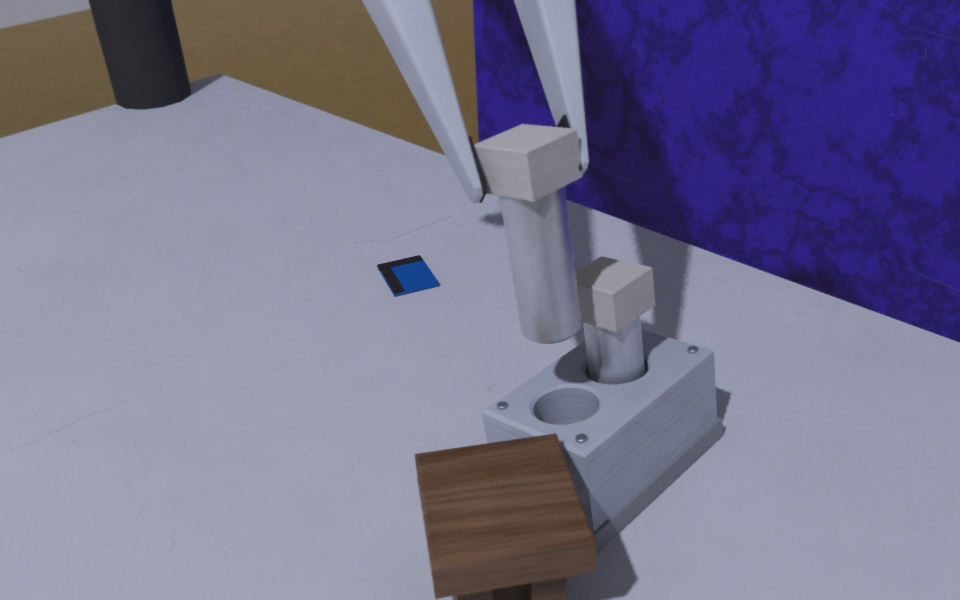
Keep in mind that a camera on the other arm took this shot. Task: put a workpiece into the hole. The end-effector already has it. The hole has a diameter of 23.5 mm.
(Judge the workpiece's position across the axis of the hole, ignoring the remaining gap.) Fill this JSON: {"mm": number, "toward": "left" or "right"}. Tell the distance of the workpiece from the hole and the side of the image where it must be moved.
{"mm": 1.3, "toward": "right"}
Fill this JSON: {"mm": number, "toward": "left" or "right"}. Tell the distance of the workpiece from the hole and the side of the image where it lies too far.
{"mm": 1.3, "toward": "left"}
